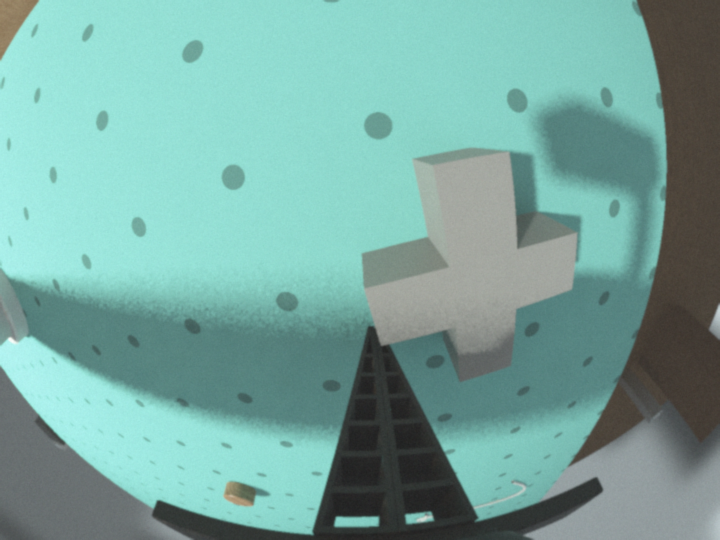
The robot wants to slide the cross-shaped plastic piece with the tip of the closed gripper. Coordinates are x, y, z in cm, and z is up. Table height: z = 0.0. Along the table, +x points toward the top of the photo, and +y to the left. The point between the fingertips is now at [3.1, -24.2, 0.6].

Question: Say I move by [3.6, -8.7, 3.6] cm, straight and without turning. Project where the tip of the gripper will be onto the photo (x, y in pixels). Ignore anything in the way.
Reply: [601, 303]

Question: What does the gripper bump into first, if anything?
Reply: The cross-shaped plastic piece

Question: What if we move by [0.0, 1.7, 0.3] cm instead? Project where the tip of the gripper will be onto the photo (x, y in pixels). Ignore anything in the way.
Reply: [335, 341]

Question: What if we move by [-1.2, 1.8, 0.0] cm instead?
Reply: [336, 355]
